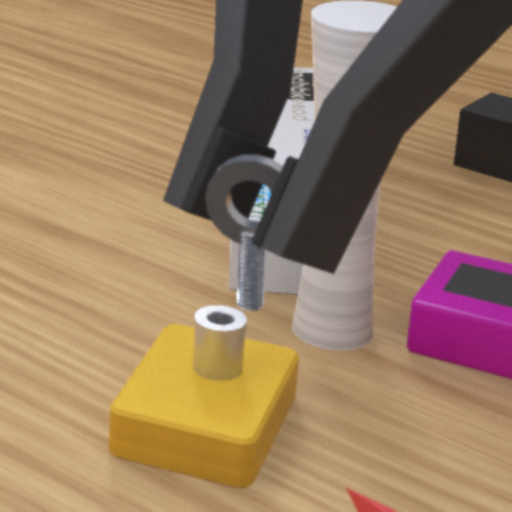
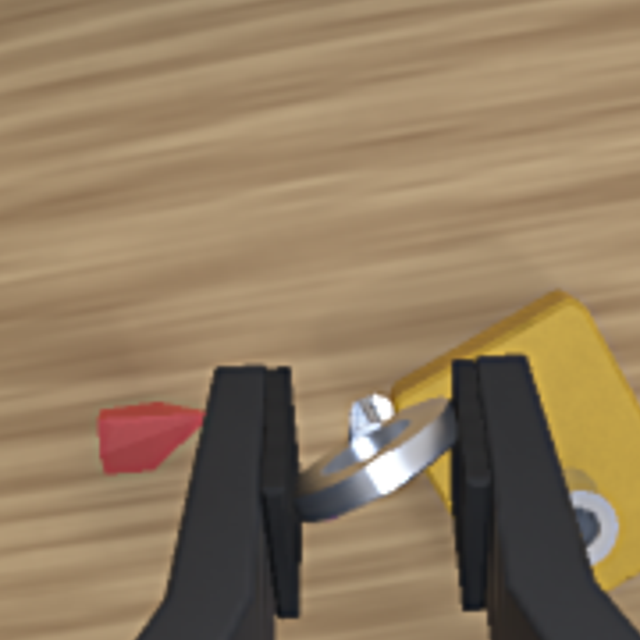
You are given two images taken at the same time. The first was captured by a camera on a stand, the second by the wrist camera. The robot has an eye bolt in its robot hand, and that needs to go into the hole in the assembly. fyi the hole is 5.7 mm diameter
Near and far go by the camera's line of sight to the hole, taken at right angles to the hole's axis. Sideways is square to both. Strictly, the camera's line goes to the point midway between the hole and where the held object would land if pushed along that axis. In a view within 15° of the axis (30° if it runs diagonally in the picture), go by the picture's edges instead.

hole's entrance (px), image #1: x=220, y=317
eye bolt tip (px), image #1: x=250, y=305
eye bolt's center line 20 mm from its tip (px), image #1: x=253, y=210
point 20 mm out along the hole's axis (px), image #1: x=226, y=233
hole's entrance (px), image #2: x=578, y=530
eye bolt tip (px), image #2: x=371, y=417
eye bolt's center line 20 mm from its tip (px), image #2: x=374, y=456
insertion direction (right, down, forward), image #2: [-0.01, -0.12, 0.99]
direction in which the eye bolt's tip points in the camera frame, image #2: [-0.01, -0.07, 1.00]
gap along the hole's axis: 2.17 cm
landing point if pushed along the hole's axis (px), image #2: x=370, y=380
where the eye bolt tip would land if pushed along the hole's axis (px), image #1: x=242, y=404
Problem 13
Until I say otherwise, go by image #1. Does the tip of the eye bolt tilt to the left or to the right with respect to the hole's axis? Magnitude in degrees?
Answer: right, 2 degrees
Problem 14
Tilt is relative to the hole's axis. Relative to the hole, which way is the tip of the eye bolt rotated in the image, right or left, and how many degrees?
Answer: Right, 2 degrees
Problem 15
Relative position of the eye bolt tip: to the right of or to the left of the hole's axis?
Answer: right
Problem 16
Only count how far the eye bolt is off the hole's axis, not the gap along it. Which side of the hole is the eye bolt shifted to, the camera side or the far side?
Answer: The camera side, 33.7 mm.
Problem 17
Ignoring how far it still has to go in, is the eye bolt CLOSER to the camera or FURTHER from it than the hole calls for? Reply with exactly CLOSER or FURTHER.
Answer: CLOSER
